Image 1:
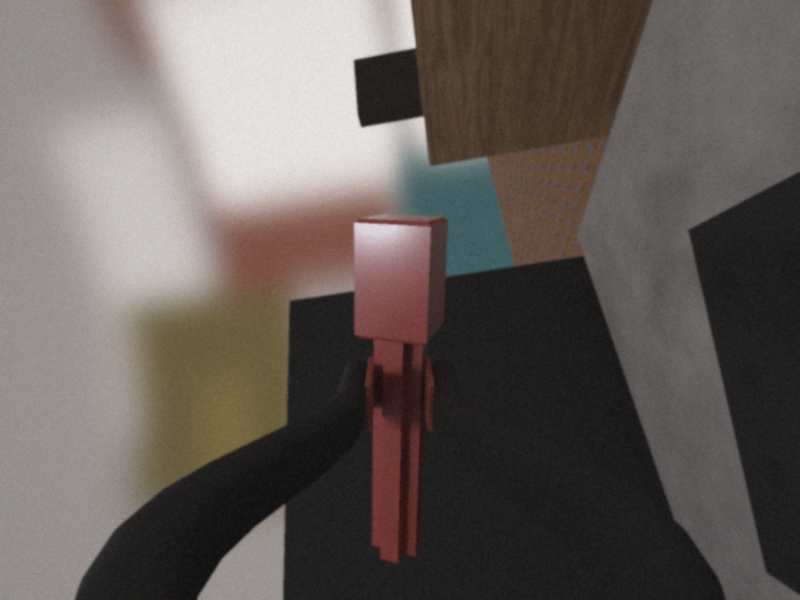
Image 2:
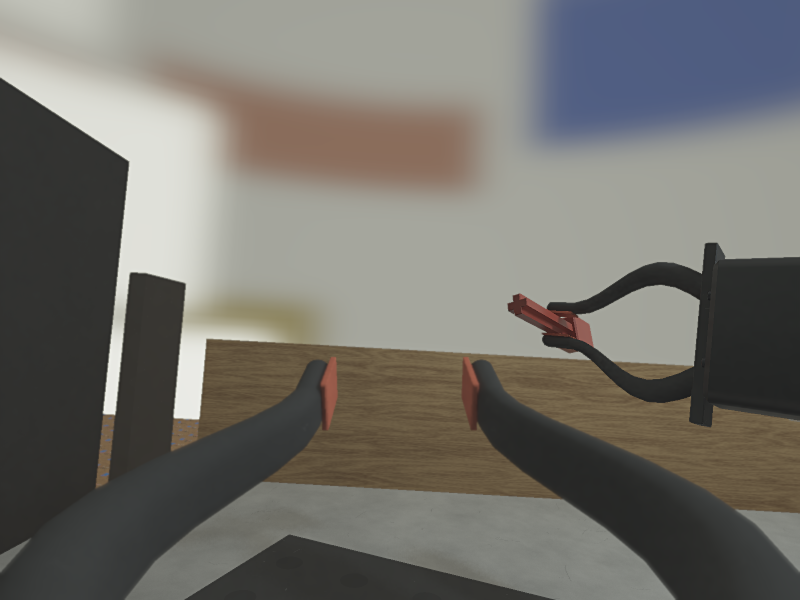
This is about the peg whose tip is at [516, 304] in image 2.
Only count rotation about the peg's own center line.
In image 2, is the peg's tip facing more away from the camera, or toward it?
Toward

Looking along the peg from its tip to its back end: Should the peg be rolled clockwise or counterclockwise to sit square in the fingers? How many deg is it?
18° clockwise

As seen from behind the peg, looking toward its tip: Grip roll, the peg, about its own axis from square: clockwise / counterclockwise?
Clockwise

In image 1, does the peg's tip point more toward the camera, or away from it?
Away

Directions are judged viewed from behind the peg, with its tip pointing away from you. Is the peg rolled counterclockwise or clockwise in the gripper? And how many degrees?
18° clockwise
